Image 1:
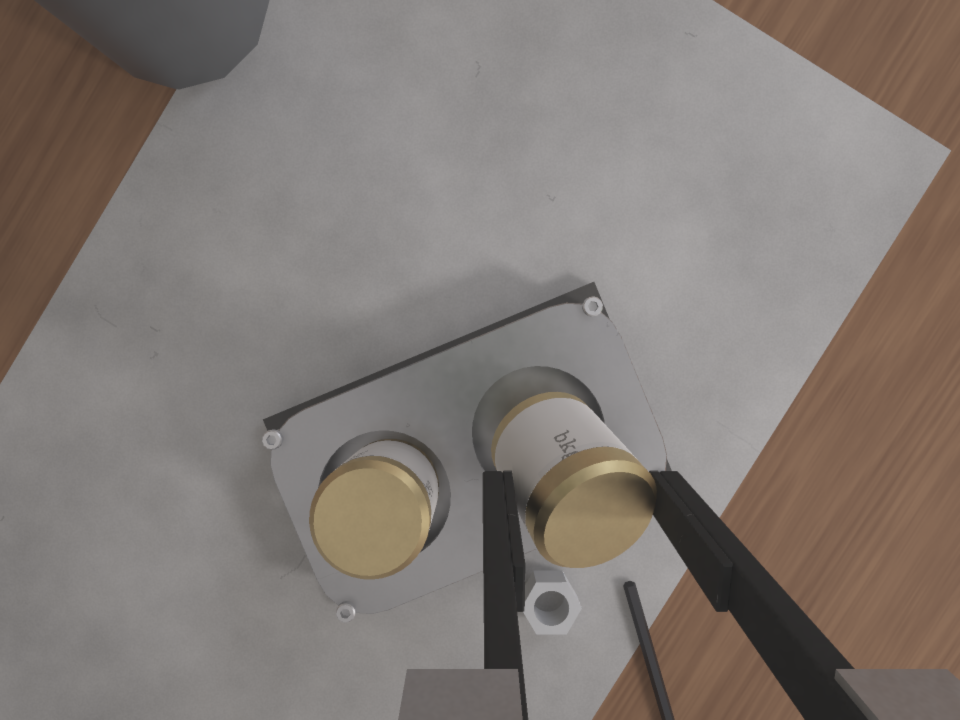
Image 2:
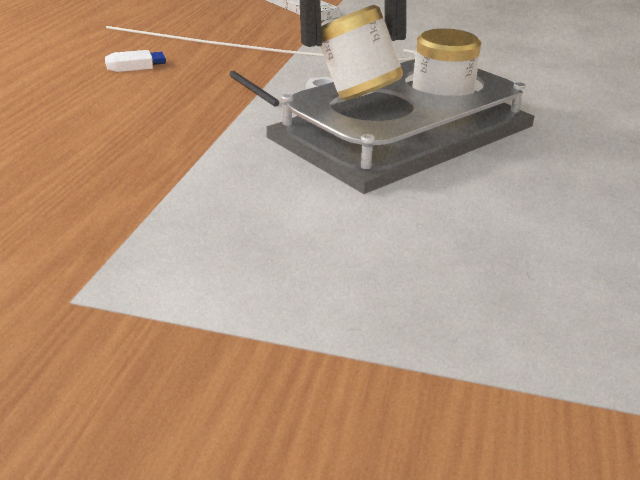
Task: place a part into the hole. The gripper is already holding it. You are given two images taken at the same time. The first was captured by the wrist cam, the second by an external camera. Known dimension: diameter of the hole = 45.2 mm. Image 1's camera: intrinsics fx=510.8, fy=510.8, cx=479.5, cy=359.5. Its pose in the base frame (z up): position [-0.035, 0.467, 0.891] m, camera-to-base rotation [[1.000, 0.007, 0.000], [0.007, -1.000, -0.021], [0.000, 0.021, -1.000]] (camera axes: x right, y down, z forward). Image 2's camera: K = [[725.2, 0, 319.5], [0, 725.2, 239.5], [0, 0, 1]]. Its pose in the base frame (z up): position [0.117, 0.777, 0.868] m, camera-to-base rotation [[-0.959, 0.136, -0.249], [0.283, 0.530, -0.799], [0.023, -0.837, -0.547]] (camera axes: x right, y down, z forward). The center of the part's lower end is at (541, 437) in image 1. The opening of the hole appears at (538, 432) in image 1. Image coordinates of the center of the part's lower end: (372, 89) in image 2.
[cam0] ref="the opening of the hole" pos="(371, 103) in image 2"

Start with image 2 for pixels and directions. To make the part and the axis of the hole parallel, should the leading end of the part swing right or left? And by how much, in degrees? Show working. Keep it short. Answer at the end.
Leading end at (372, 89)
30 mm back along its center line: (352, 34)
If it were straight, that would be at (376, 32)
The difference has a component of 24.4 px left
At about 1.97 px/mm, that's 24.4 / 1.97 = 12.4 mm
Its rear end leans asin(12.4 / 30) = 24° that way, so its leading end points right
So: 24° left
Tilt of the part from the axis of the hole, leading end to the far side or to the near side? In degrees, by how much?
17° to the near side
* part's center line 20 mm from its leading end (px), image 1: (568, 475)
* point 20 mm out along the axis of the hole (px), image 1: (546, 443)
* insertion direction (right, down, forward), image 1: [0.00, -0.02, 1.00]
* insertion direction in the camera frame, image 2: [-0.02, 0.84, 0.55]
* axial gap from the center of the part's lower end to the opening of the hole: 7.9 mm
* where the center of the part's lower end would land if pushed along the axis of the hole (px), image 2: (371, 103)
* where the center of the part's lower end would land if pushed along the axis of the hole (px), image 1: (538, 433)
